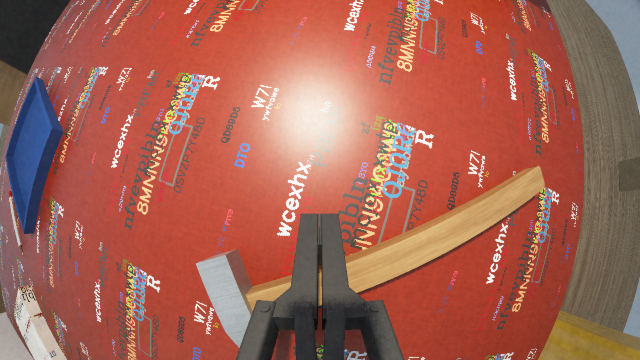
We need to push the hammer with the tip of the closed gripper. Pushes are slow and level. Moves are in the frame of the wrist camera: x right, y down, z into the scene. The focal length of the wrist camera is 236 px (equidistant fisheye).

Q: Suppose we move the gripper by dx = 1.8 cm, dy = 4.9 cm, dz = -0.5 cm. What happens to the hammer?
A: It slides, and turns clockwise by about 40° (seen from above).

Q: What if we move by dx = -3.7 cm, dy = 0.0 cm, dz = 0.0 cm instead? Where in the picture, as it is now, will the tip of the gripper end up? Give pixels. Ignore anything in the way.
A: (253, 223)
